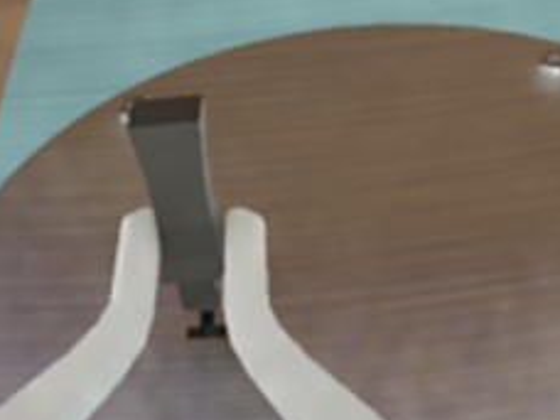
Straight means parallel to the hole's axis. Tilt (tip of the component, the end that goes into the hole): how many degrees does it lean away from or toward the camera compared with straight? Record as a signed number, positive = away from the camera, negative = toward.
-8°

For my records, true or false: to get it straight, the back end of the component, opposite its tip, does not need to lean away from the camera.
True

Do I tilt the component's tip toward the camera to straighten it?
No.
